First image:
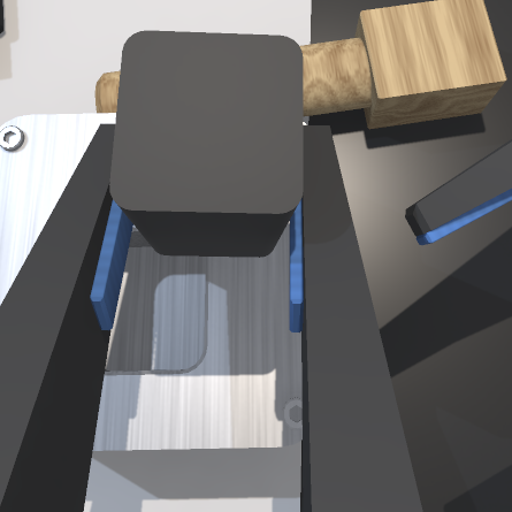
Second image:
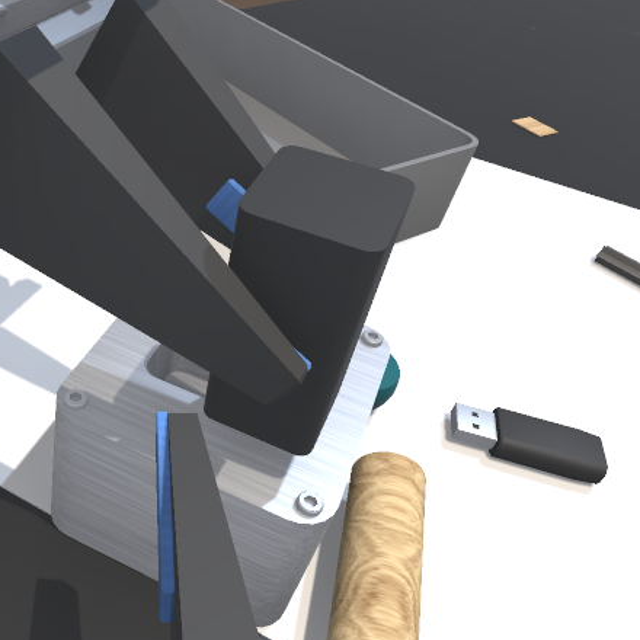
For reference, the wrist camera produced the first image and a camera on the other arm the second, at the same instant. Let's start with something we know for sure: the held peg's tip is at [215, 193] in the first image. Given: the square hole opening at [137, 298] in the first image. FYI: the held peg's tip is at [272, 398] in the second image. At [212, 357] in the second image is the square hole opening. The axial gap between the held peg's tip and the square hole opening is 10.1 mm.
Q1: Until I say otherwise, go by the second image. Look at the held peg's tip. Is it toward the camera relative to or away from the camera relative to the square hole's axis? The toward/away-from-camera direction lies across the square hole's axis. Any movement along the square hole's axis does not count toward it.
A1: Toward
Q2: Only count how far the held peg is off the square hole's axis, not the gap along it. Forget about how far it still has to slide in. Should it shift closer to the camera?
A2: No
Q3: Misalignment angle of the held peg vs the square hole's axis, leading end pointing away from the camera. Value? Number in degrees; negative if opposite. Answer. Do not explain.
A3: 4
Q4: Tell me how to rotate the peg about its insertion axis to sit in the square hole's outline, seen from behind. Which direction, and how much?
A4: Counterclockwise, 2 degrees
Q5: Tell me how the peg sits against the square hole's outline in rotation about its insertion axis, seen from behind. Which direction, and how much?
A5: Clockwise, 2 degrees
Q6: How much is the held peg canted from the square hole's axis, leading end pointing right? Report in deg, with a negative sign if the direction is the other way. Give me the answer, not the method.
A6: 3
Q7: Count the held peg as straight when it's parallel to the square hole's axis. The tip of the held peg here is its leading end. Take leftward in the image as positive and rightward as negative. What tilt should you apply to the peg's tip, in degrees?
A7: 3°
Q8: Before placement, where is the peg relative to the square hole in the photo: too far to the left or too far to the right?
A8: It's too far to the right.
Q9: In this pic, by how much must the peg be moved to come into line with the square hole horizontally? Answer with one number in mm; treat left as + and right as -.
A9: +15.5 mm
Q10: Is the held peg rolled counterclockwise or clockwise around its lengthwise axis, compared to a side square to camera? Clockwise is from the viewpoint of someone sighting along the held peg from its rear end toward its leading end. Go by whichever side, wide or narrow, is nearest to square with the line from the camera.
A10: Clockwise
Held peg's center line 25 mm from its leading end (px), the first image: [213, 164]
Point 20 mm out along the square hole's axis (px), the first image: [115, 288]
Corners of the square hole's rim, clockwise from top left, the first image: [76, 232], [205, 229], [203, 369], [64, 372]
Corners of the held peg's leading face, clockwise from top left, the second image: [241, 344], [342, 383], [307, 460], [198, 413]
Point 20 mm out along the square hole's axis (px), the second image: [228, 292]
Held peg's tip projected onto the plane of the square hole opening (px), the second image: [261, 429]
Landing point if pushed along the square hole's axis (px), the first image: [219, 204]
